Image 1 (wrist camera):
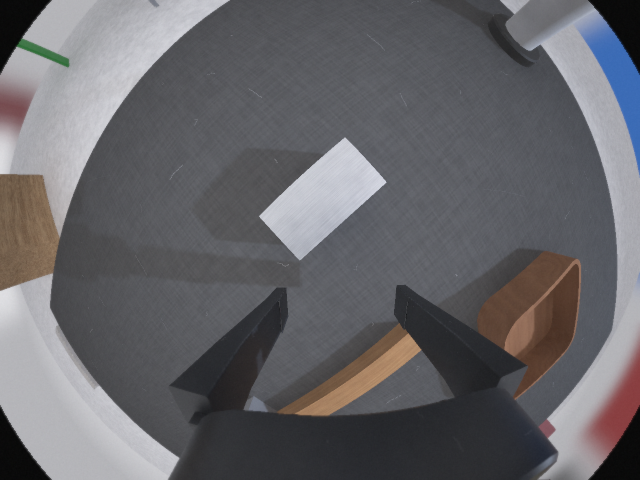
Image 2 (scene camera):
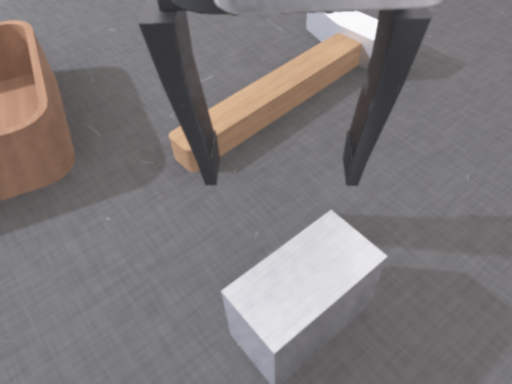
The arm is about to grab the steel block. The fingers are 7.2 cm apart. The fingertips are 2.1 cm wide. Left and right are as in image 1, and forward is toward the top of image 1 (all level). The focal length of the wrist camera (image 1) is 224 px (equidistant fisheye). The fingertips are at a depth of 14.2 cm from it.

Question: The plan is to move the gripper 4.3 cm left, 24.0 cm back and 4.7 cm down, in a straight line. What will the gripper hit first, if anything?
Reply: The hammer
